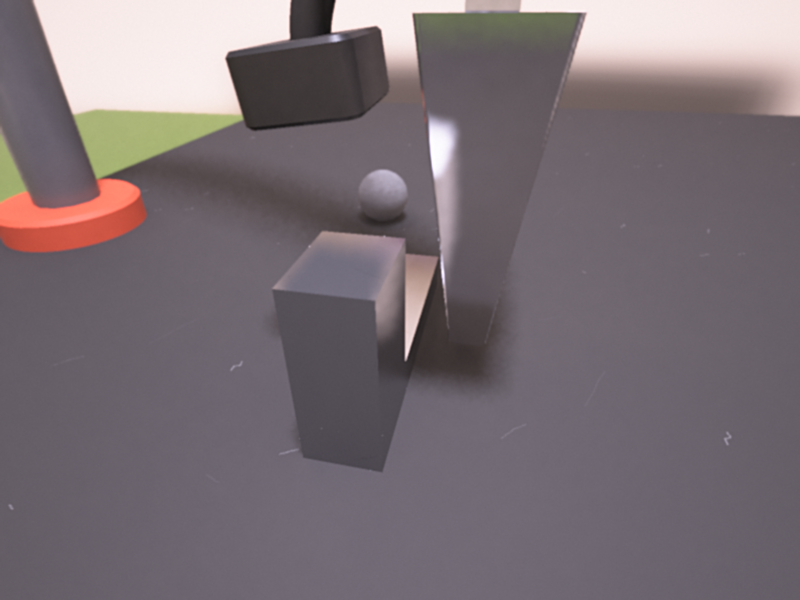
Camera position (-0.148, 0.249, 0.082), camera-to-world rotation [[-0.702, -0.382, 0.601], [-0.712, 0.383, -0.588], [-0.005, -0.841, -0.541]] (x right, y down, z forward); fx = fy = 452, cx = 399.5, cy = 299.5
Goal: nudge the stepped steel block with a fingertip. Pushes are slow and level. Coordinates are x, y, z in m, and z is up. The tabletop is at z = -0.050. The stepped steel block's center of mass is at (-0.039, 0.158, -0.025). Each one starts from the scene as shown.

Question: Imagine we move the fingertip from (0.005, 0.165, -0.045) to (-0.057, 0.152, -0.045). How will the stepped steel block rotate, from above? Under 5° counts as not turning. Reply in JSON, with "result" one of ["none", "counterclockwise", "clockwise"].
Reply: {"result": "clockwise"}

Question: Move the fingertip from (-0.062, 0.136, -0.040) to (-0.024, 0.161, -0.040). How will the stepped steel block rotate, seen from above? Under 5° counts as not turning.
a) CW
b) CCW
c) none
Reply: b

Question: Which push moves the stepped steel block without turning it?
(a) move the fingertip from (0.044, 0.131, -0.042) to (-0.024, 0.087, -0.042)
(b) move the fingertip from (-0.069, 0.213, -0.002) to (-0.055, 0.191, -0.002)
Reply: (b)

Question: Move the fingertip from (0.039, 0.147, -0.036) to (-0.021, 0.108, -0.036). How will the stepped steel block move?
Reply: It slides, and turns clockwise by about 25° (seen from above).

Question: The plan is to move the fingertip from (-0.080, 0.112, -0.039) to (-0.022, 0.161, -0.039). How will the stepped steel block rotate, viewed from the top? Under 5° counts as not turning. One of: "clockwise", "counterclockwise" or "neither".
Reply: counterclockwise

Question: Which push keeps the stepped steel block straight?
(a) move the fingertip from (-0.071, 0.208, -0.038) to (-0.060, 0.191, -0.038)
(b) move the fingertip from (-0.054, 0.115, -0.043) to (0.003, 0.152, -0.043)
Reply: (a)

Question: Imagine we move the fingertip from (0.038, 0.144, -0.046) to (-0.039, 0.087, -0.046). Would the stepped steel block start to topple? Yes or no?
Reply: No
